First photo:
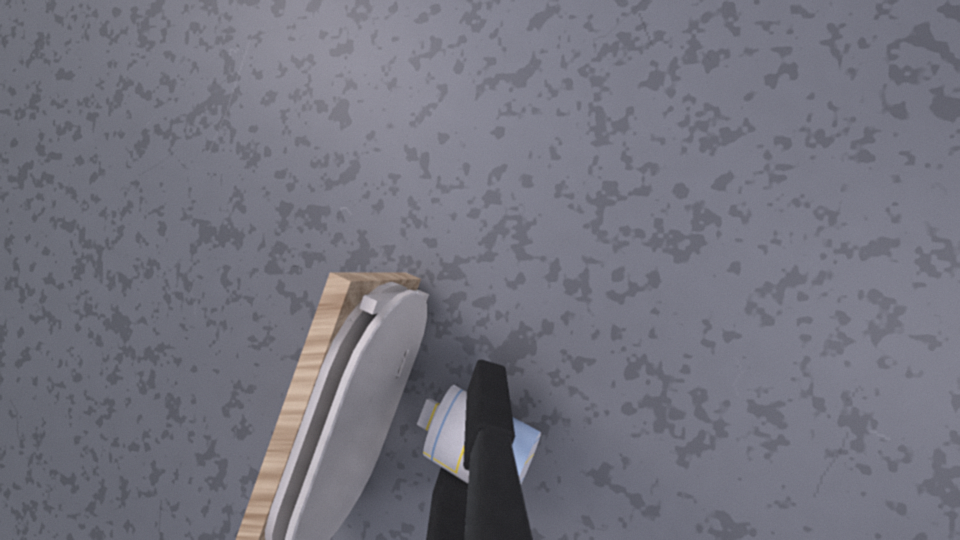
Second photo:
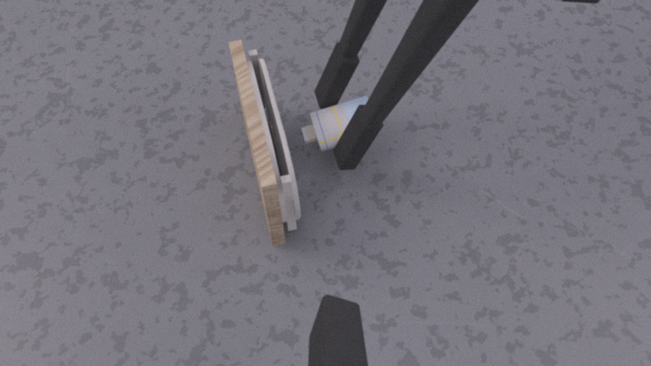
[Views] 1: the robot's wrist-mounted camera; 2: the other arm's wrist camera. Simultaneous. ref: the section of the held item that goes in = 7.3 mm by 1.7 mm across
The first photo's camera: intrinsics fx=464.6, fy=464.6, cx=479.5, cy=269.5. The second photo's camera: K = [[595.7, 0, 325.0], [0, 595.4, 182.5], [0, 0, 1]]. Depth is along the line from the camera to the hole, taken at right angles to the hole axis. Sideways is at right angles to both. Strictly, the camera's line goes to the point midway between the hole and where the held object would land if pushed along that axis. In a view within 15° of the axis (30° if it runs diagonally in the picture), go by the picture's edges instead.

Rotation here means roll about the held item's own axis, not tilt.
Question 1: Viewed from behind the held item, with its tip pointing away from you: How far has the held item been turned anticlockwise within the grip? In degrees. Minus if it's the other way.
-8
